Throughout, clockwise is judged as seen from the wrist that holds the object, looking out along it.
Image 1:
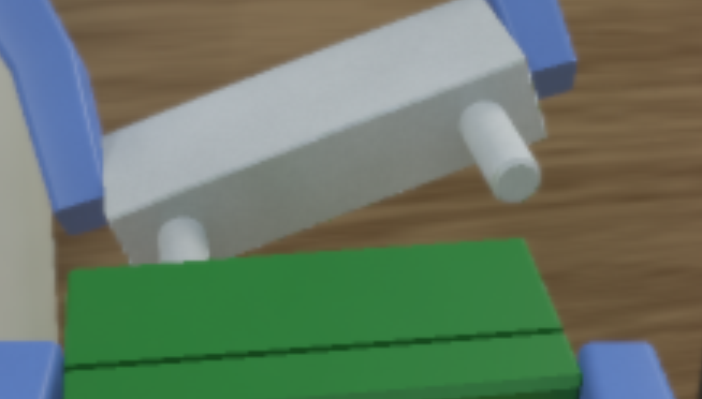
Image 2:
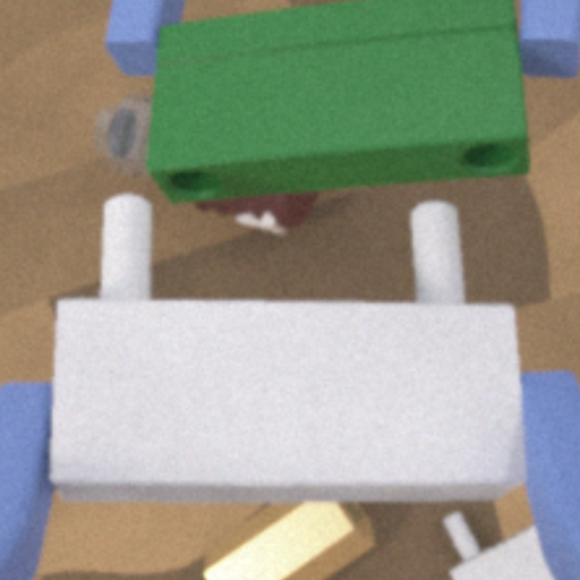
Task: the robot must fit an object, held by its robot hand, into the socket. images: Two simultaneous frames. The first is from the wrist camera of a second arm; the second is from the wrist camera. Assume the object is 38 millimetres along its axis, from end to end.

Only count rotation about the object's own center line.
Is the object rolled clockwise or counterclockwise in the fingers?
clockwise
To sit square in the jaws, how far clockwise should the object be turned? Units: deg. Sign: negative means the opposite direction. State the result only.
-6
